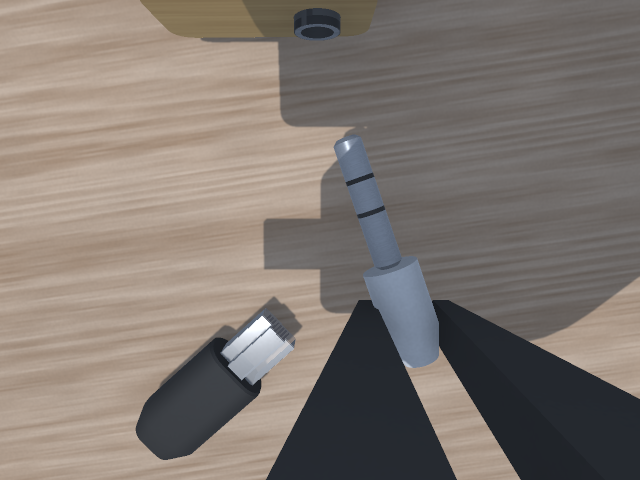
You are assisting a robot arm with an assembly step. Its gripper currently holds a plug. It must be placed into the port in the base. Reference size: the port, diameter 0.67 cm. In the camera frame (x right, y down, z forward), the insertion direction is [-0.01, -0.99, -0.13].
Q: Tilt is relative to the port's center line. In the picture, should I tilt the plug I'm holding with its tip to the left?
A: No

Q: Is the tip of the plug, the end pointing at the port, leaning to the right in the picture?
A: No

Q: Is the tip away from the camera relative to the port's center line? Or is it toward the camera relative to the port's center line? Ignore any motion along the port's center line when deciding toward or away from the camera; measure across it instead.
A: away

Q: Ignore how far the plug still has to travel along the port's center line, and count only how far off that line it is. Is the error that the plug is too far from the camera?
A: Yes

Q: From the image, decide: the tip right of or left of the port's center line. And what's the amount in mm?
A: right, 6 mm

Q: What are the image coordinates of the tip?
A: (345, 138)

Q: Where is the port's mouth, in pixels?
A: (317, 32)

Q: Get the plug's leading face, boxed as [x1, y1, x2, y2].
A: [336, 134, 355, 141]

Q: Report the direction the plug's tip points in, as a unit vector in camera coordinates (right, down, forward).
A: [-0.34, -0.94, -0.10]

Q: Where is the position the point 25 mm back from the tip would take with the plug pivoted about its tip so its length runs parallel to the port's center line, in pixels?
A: (345, 251)

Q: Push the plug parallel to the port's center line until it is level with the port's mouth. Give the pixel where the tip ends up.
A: (345, 39)
